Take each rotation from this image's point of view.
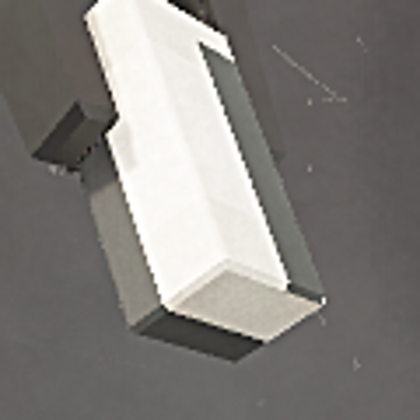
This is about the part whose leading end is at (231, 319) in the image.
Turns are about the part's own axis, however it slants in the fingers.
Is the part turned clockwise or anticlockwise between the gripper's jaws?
Clockwise

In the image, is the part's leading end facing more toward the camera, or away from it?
Toward

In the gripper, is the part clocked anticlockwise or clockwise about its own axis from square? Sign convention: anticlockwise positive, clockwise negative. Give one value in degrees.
-10
